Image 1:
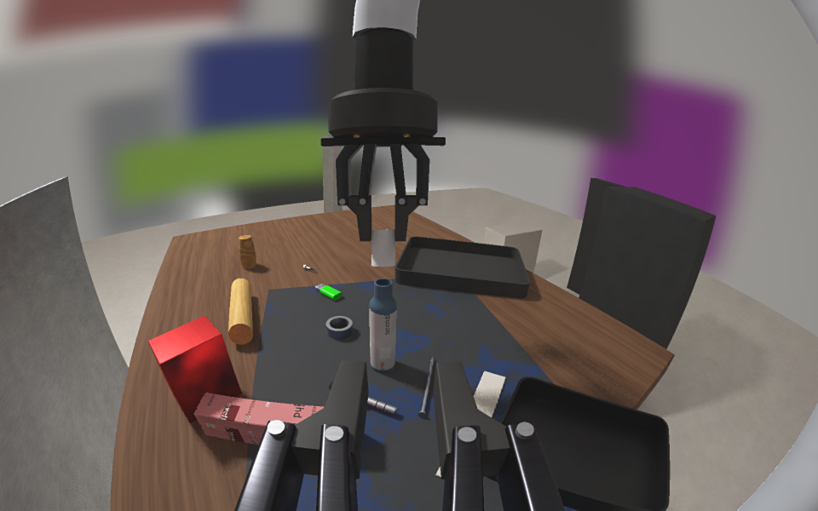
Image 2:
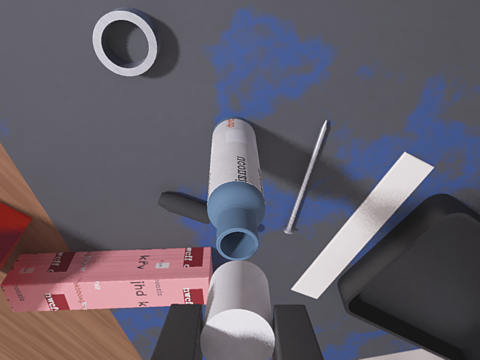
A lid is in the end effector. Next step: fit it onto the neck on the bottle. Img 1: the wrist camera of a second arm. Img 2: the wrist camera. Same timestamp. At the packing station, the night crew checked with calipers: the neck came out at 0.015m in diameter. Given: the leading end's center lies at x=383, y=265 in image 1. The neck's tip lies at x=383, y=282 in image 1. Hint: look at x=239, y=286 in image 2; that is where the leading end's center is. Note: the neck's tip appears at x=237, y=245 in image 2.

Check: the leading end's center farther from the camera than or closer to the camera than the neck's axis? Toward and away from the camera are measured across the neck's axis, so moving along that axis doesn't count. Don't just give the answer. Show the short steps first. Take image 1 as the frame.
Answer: Image 1: leading end at x=383, y=265, neck at x=383, y=282
Image 2: leading end at x=239, y=286, neck at x=237, y=245
Let g be the gap along the axis, d the offset away from image 1's camera, and s the offset to the right in image 1
s ≈ -0.1 mm
In image 1 it looks 13.0 mm out along the axis: 0.88 g + 0.47 d = 13.0
In image 2 it looks 13.0 mm out along the axis: 0.66 g - 0.75 d - 0.01 s = 13.0
Solving: g = 16.3 mm, d = -2.9 mm
Final answer: Closer

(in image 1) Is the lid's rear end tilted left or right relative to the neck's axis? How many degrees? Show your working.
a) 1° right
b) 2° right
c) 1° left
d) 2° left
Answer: Leading end at x=383, y=265
20 mm back along its center line: x=383, y=239
If it were straight, that would be at x=383, y=241
The difference has a component of 0.8 px left
At about 1.31 px/mm, that's 0.8 / 1.31 = 0.6 mm
Its rear end leans asin(0.6 / 20) = 2° that way, so its leading end points right
Final answer: d

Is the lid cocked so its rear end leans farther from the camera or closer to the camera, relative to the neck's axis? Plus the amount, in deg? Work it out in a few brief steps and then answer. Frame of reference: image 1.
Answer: Leading end at x=383, y=265
20 mm back along its center line: x=383, y=239
If it were straight, that would be at x=383, y=241
The difference has a component of 2.9 px farther from the camera
At about 0.46 px/mm, that's 2.9 / 0.46 = 6.3 mm
Its rear end leans asin(6.3 / 20) = 18° that way, so its leading end points closer to the camera
Final answer: Farther, 18°

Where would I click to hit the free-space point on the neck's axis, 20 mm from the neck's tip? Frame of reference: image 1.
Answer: x=383, y=259

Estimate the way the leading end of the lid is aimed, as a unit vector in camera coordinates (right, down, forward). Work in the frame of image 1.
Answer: [0.01, 0.99, 0.10]

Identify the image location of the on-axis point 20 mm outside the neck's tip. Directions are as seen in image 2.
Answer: x=239, y=289

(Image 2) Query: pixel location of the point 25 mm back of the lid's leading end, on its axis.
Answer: x=237, y=335

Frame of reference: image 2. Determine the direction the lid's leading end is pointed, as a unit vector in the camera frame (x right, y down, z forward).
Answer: [0.01, -0.23, 0.97]

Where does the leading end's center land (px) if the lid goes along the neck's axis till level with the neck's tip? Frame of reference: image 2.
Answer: x=237, y=251

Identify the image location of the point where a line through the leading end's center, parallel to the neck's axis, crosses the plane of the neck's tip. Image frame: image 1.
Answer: x=383, y=283
